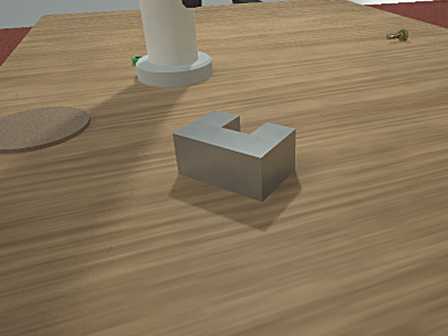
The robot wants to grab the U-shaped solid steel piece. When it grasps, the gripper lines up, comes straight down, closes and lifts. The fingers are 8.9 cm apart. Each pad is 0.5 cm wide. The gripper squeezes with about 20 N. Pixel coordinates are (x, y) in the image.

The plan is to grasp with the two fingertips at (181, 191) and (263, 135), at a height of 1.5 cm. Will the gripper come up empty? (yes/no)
no
